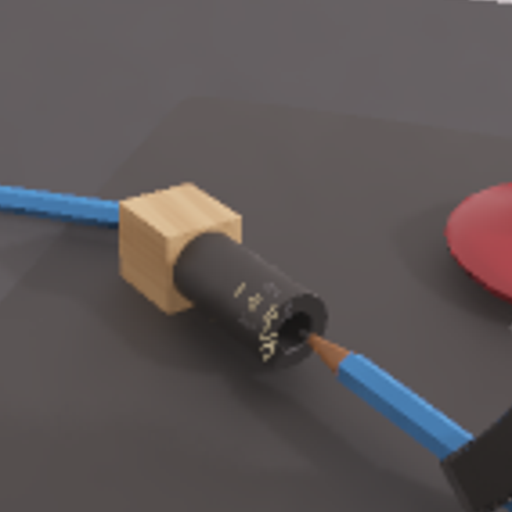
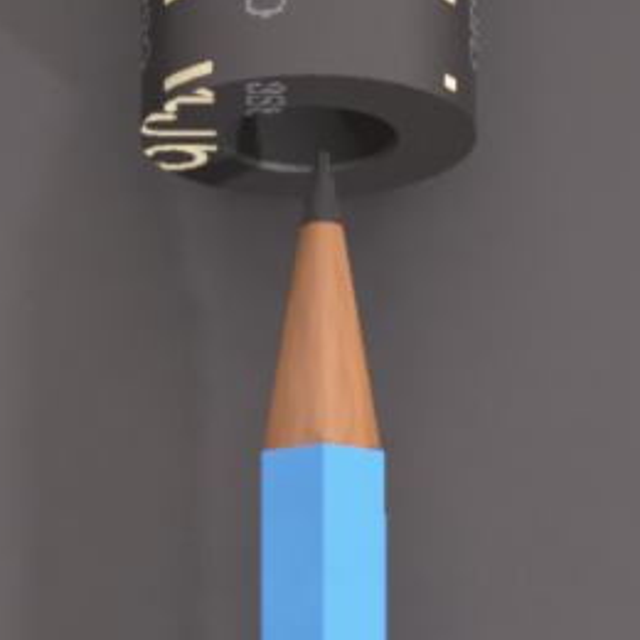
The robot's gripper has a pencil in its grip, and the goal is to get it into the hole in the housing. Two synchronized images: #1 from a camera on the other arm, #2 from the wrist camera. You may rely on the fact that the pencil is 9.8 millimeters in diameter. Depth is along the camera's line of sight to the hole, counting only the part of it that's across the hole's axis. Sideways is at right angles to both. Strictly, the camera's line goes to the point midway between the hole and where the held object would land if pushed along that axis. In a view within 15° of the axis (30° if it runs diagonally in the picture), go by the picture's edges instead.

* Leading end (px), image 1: [299, 331]
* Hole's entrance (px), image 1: [294, 332]
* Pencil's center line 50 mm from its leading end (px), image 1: [417, 418]
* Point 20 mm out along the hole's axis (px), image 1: [338, 364]
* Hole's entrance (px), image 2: [308, 140]
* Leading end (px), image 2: [321, 153]
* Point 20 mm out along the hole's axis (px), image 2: [309, 413]
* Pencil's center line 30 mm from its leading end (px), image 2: [322, 567]
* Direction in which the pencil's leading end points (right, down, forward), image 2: [0.00, -0.99, 0.11]
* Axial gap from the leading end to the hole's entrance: 0.12 cm
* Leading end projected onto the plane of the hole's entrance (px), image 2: [321, 137]
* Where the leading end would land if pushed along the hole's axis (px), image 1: [297, 329]
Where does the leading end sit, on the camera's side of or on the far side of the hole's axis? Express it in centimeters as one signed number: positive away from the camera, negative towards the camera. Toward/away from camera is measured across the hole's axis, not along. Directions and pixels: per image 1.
0.02
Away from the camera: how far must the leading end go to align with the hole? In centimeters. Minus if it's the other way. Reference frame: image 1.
-0.02
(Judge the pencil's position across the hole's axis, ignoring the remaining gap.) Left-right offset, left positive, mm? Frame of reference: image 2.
-0.9 mm
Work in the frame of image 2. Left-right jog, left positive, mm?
0.9 mm
